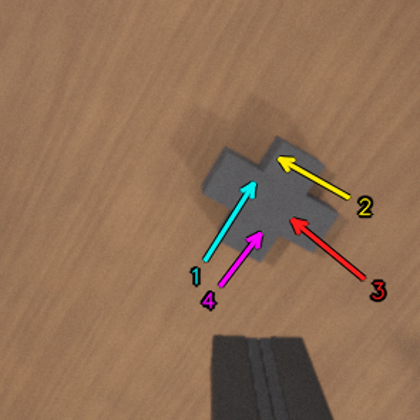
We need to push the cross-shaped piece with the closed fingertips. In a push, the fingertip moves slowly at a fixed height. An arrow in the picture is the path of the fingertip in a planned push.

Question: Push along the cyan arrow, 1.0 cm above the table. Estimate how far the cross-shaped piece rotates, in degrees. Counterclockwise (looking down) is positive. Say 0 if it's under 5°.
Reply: -23
